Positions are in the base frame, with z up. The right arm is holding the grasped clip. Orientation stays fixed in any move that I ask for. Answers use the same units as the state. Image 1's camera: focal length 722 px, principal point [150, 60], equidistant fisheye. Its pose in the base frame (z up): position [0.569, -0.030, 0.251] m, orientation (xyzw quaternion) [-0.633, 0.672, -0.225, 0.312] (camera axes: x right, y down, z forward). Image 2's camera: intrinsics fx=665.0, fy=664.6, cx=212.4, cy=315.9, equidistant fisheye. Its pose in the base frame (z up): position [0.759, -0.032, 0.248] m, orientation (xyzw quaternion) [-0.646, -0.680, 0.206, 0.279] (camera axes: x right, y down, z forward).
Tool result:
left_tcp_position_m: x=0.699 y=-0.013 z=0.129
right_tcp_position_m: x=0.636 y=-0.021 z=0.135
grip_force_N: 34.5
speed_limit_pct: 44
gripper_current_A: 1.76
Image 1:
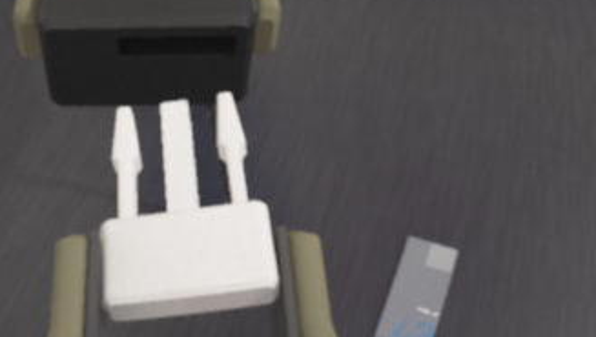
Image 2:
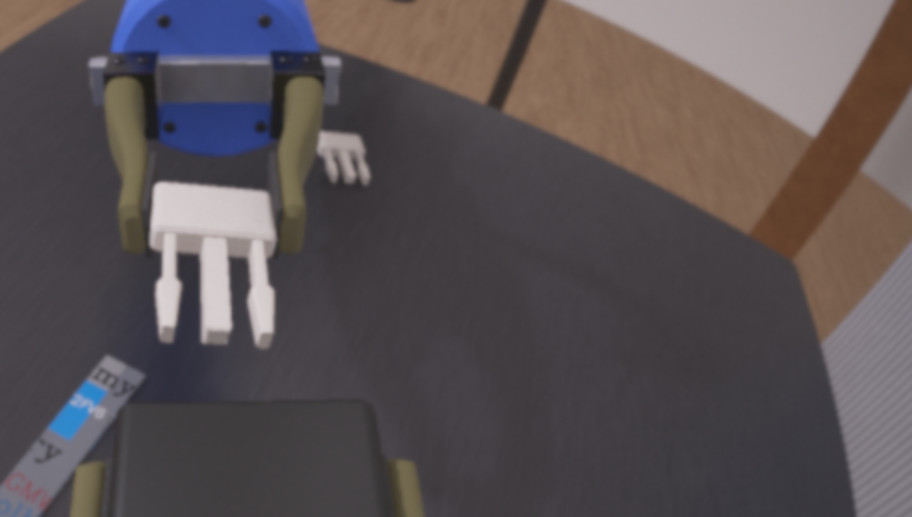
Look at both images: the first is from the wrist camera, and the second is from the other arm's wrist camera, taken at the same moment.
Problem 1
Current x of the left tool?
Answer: 0.699
